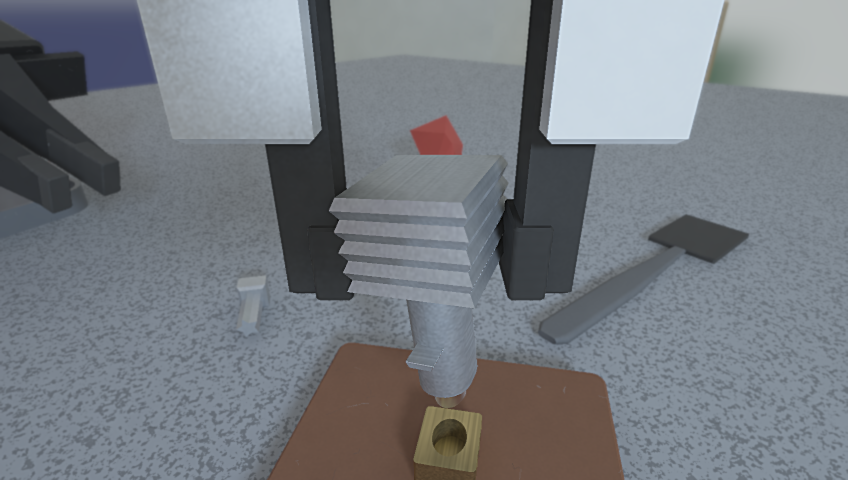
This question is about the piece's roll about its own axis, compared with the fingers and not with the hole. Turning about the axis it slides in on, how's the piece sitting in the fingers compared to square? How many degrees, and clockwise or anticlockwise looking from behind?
22 degrees clockwise
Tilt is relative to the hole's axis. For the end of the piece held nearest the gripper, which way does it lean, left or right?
left
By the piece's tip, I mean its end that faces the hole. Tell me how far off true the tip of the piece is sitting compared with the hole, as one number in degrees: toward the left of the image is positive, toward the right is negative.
-7°
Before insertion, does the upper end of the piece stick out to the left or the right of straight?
left
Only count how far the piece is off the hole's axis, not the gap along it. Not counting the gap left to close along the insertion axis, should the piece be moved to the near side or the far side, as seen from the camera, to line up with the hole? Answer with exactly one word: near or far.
near
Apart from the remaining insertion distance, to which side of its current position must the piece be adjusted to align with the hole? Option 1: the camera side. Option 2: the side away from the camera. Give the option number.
1
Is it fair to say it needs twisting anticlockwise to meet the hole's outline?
Yes
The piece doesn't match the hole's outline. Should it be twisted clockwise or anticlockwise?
anticlockwise
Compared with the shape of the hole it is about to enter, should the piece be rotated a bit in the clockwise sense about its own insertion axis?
No
